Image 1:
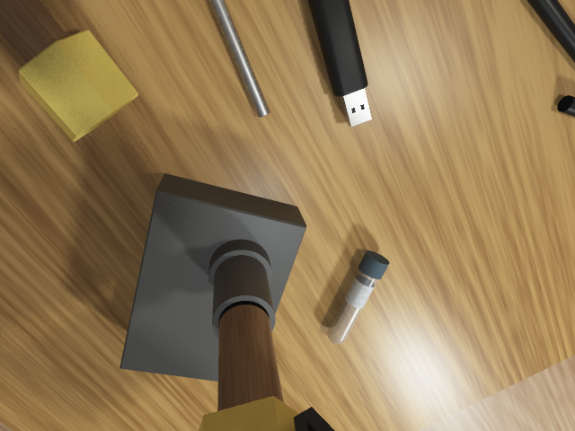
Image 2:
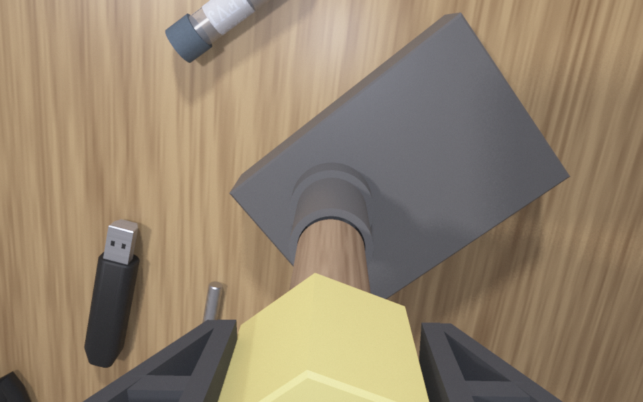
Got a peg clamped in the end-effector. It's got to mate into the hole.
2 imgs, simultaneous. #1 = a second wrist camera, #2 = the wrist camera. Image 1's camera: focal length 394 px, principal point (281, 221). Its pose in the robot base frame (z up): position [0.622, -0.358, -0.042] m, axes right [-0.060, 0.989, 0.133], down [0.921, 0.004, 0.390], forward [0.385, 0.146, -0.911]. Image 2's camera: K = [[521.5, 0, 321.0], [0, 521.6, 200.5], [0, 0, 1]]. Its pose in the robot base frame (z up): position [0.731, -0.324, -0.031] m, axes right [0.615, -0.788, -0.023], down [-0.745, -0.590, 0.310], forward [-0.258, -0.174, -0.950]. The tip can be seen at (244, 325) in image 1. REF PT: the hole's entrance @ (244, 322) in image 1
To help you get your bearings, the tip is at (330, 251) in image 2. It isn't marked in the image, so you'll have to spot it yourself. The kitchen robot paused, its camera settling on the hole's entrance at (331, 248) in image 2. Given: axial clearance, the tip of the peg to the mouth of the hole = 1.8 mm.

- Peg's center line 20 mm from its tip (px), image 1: (248, 377)
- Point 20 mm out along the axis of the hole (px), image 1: (247, 371)
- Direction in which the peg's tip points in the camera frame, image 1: [-0.13, -0.39, 0.91]
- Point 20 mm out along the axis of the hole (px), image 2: (330, 291)
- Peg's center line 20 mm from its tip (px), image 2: (329, 295)
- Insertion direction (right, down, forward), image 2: [0.02, -0.31, 0.95]
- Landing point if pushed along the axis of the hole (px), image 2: (330, 248)
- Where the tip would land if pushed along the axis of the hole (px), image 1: (244, 322)
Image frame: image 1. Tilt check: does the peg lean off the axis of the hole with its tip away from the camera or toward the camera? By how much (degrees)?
0°
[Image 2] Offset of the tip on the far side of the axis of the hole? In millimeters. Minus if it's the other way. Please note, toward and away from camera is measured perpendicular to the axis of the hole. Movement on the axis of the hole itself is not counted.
-0.1
